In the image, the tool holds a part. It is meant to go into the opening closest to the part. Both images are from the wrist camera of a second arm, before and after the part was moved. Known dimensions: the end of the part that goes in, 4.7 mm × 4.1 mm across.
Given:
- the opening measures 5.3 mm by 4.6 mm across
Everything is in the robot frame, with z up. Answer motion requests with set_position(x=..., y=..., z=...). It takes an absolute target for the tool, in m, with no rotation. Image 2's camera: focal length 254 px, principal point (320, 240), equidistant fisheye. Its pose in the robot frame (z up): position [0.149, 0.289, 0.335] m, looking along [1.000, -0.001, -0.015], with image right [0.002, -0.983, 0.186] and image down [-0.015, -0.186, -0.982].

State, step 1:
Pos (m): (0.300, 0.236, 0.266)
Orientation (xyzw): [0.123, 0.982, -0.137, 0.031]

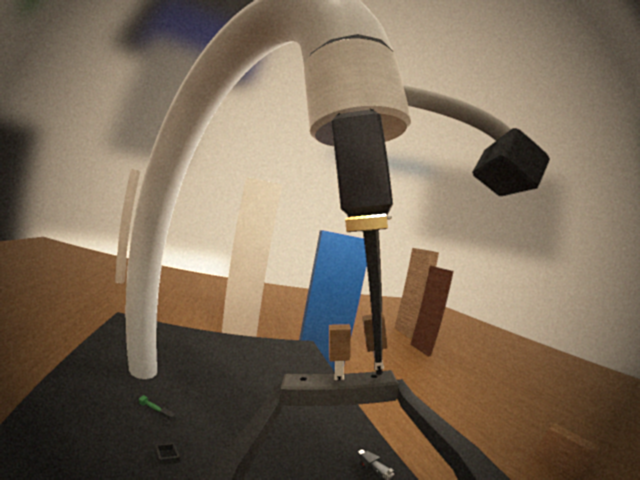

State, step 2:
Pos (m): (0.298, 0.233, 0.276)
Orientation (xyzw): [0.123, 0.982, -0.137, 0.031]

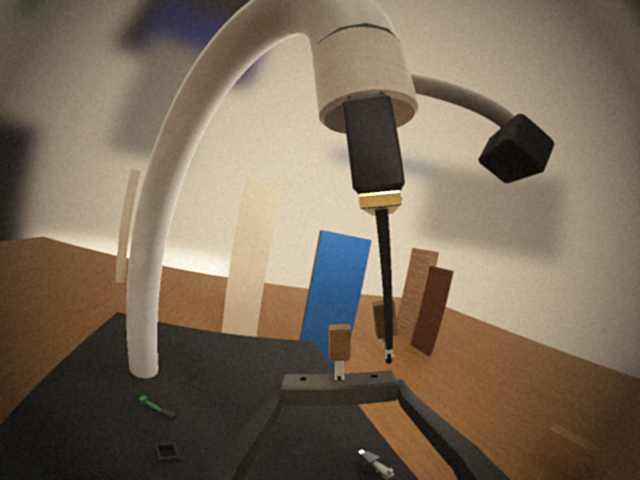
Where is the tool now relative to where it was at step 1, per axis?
(-0.002, -0.003, 0.010)

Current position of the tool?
(0.298, 0.233, 0.276)
